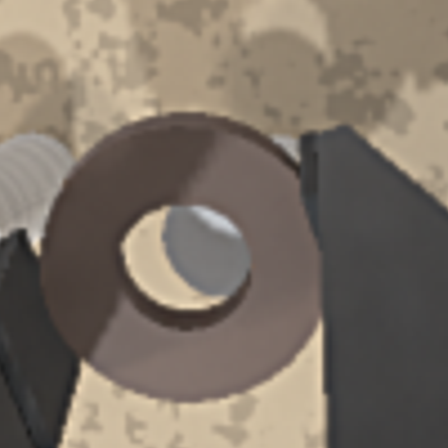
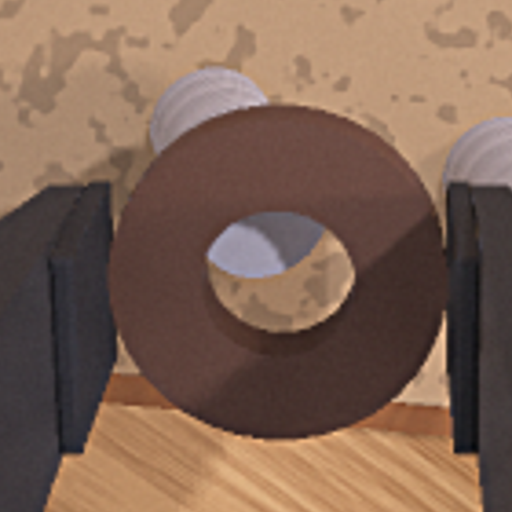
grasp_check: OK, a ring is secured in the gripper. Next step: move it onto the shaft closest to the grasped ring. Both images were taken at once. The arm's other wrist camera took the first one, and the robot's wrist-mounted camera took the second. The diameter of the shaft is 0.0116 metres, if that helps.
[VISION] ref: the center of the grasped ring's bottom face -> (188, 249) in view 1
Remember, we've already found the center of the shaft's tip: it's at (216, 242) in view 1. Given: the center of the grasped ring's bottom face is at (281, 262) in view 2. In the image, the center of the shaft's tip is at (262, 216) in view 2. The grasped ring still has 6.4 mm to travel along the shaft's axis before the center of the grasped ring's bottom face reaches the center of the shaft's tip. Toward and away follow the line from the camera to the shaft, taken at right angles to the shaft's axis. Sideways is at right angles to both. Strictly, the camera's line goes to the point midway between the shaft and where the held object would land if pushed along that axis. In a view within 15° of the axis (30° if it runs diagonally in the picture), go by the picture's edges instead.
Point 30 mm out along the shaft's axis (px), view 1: (89, 347)
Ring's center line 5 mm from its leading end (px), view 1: (185, 267)
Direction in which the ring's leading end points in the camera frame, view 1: [0.00, -0.29, 0.96]
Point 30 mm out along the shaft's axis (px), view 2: (361, 391)
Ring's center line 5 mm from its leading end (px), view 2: (278, 283)
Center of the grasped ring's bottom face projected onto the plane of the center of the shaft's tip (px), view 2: (263, 229)
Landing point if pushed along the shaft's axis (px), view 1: (212, 230)
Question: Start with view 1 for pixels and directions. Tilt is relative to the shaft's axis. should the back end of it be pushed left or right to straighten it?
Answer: left
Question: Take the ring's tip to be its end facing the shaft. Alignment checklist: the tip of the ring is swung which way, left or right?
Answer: left
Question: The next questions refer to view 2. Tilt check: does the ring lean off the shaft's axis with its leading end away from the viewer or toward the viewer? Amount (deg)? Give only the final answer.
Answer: 14.2 degrees away
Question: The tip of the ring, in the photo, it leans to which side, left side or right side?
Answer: right
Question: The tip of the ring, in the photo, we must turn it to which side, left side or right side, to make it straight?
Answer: left
